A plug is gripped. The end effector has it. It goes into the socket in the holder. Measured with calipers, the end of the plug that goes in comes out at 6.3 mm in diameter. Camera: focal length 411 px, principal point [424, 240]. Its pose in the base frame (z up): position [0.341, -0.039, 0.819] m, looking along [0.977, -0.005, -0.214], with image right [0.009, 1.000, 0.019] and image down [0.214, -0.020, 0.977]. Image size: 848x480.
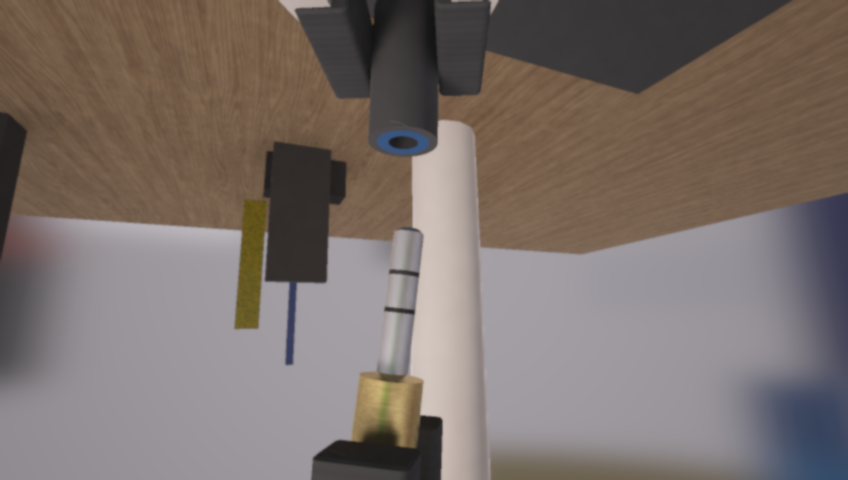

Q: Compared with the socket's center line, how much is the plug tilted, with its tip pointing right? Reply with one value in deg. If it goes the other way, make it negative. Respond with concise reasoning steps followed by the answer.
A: Tip at [409, 229]
30 mm back along its center line: [391, 377]
If it were straight, that would be at [406, 378]
The difference has a component of 14.8 px left
At about 5.1 px/mm, that's 14.8 / 5.1 = 2.9 mm
Its back end leans asin(2.9 / 30) = 6° that way, so its tip points right
Answer: 6
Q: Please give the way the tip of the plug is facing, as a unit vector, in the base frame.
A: [-0.03, 0.13, -0.99]
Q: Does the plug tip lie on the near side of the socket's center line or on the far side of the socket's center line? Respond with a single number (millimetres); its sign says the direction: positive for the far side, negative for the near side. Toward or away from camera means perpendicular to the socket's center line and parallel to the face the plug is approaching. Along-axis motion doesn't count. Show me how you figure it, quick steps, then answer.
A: Tip at [409, 229], socket at [403, 142]
Gap along the axis ≈ 19.7 mm
Pushed straight in, it lands at [411, 142]
Its miss has a component of 0.4 px to the near side
Scale that way ≈ 2.0 px/mm
Offset = 0.4 / 2.0 = 0.2 mm
Answer: -0.2
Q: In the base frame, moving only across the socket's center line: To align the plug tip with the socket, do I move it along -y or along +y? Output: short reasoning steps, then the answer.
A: Move right ≈ -1.8 mm, along [0.06, 1.00, 0.03]
Move to the far side ≈ 0.2 mm, along [1.00, -0.06, 0.00]
y: -1.8 × 1.0 + 0.2 × -0.06 = -1.8 mm
Answer: -y
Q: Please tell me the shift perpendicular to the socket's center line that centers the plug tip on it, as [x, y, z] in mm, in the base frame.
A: [0.1, -1.8, -0.1]
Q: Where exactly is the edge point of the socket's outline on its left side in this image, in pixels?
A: [388, 142]
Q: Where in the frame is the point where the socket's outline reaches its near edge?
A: [403, 135]
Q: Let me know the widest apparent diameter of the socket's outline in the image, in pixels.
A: 30 px
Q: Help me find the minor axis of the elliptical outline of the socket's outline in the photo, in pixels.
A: 13 px
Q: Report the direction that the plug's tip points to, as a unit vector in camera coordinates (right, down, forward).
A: [0.11, -0.98, 0.19]
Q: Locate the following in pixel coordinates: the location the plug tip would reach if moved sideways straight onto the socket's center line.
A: [401, 229]
